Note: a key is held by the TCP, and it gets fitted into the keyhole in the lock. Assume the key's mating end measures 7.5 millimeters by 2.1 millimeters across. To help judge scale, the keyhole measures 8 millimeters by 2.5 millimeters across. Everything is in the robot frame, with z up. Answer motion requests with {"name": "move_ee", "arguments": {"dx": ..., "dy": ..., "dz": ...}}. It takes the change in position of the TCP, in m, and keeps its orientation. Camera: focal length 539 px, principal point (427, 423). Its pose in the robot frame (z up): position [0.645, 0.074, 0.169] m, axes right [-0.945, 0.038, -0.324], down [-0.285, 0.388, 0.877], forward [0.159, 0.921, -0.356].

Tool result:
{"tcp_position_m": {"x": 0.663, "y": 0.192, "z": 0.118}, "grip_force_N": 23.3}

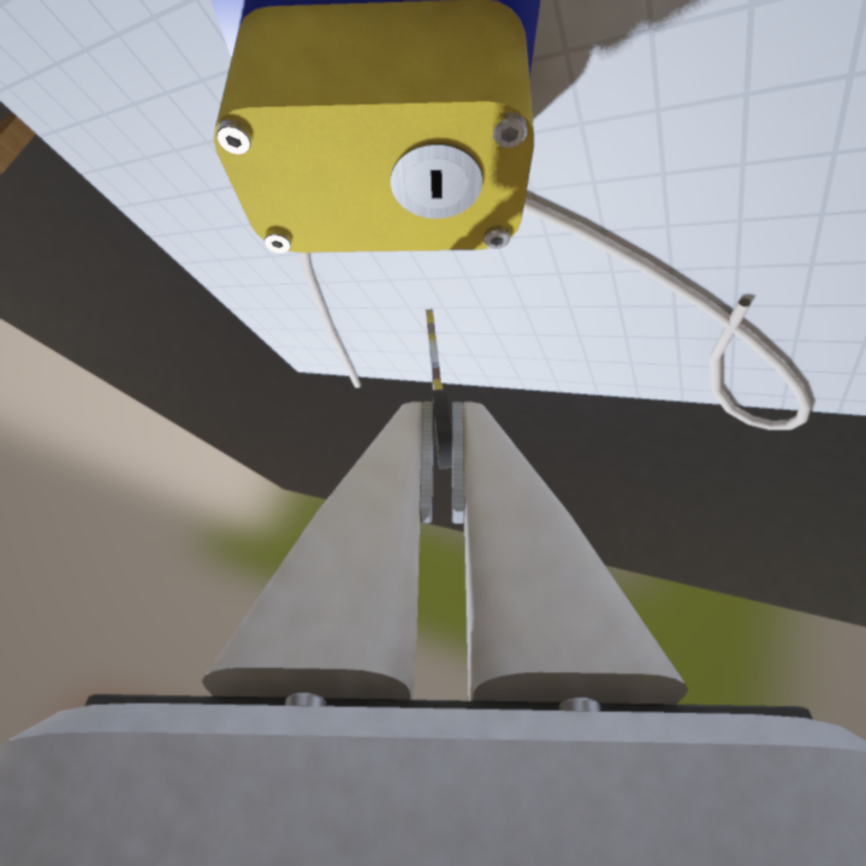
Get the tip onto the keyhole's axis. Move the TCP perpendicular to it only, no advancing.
{"name": "move_ee", "arguments": {"dx": -0.002, "dy": -0.033, "dz": -0.001}}
